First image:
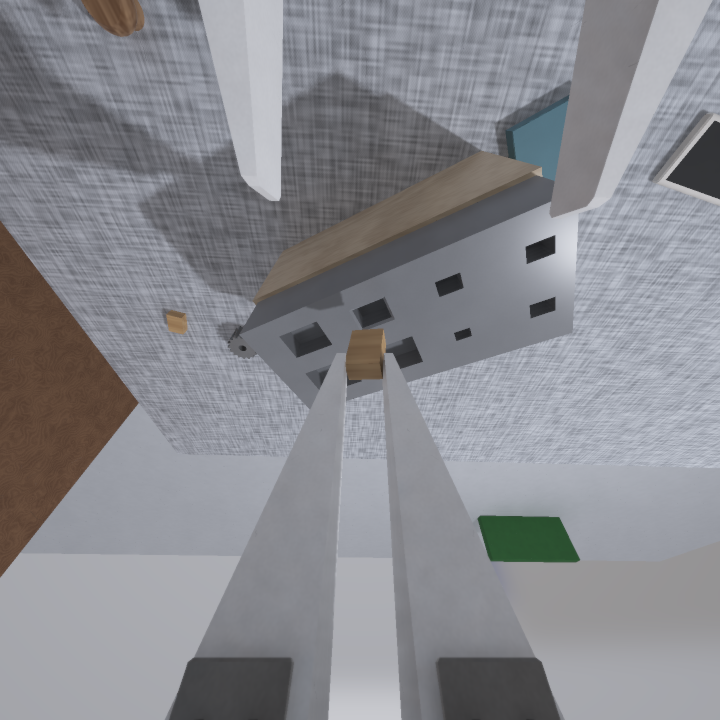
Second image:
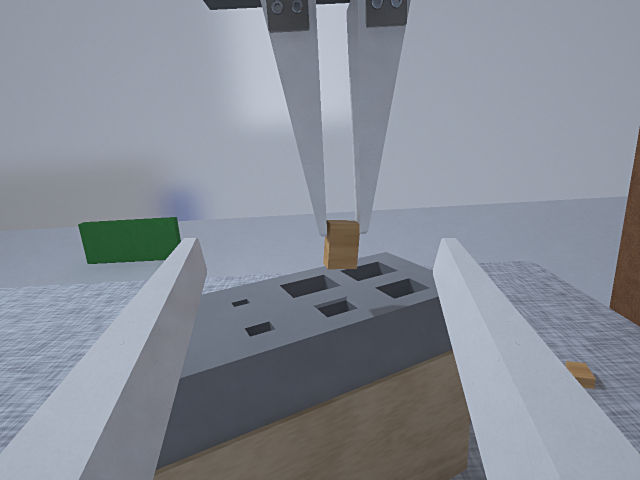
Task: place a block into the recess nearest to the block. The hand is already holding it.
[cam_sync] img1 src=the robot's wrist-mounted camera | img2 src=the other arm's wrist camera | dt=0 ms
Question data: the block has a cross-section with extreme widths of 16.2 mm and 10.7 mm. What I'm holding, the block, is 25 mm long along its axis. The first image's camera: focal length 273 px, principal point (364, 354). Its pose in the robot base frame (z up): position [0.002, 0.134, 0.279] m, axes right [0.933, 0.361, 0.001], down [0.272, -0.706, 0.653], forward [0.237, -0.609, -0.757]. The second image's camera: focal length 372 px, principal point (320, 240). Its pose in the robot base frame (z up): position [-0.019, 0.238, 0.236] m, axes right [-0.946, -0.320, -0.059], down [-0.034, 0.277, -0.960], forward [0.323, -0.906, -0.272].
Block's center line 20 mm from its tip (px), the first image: (364, 364)
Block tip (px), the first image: (369, 337)
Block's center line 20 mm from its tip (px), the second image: (342, 230)

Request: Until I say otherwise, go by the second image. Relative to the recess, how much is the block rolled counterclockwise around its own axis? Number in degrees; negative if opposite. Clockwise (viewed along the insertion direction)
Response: -15
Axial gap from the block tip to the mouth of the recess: 25.2 mm
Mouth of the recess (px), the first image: (372, 315)

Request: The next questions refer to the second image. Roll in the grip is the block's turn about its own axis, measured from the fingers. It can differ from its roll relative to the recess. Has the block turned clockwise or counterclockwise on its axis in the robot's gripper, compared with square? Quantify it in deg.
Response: Counterclockwise, 10°

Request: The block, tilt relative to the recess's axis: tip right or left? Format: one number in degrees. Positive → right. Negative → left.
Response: -7

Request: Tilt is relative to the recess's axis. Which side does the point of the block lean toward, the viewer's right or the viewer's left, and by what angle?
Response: The viewer's left, 7°
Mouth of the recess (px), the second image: (337, 306)
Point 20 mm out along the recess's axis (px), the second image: (336, 273)
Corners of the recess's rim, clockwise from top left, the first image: (352, 311), (383, 299), (391, 318), (362, 329)
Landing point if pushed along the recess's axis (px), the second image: (341, 308)
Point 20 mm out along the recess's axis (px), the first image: (373, 335)
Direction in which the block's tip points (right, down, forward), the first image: [0.12, -0.68, 0.72]
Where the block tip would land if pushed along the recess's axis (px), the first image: (368, 311)

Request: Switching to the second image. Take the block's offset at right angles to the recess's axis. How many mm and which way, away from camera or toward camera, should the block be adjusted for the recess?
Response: 2.2 mm away from the camera.
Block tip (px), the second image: (339, 266)

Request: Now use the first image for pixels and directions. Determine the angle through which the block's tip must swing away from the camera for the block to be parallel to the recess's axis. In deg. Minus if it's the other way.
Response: 2
